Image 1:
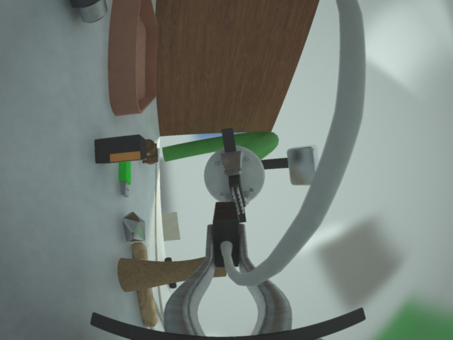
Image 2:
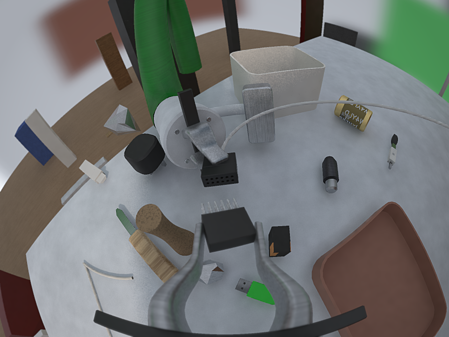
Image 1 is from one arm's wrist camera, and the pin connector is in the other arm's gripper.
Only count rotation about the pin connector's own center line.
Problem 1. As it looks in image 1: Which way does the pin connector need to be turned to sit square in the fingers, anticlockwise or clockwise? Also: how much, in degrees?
clockwise, 5 deg
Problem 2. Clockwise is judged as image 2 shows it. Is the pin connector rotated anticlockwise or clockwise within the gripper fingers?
clockwise
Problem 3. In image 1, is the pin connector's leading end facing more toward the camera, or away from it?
toward
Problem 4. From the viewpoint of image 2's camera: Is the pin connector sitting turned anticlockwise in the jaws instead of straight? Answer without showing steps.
no
